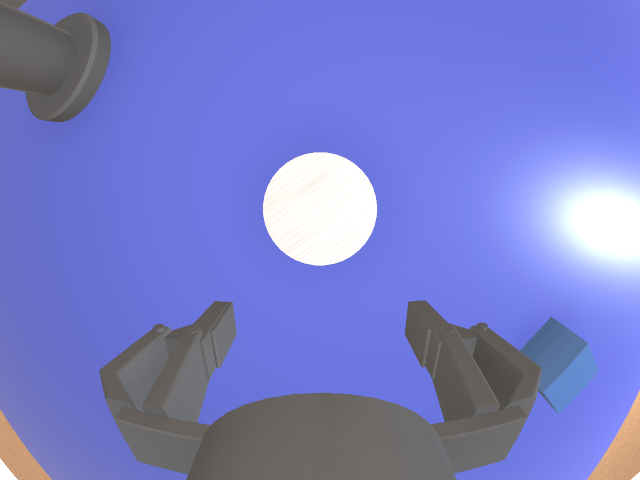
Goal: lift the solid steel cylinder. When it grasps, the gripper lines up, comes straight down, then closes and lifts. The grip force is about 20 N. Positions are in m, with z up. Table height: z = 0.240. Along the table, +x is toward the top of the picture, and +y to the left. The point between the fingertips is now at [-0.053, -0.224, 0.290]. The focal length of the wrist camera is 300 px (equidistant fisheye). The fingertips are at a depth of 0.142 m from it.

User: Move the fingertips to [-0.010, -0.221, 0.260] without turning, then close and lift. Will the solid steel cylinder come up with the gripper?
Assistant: Yes.

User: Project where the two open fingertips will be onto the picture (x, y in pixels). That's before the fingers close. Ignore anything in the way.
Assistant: [239, 223] and [393, 223]

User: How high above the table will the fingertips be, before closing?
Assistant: 0.020 m
